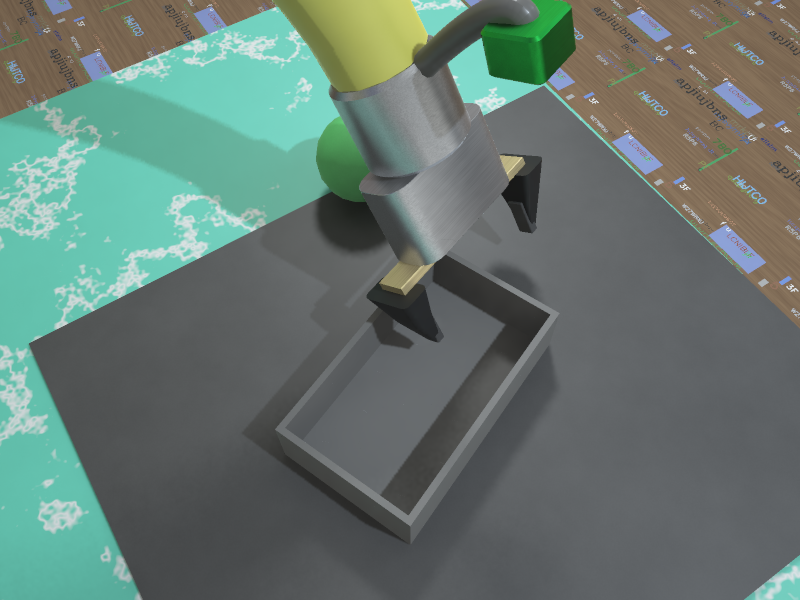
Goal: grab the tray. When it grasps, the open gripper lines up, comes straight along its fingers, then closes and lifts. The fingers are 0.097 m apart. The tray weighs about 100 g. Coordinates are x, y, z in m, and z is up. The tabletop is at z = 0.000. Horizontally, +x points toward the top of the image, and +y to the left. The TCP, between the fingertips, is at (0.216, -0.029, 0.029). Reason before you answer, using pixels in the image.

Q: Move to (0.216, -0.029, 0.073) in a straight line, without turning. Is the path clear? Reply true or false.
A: Path of the gripper's tip: (483, 281) to (489, 241)
Height above the table: 0.029 m to 0.073 m
Nothing is in the way.
Answer: true
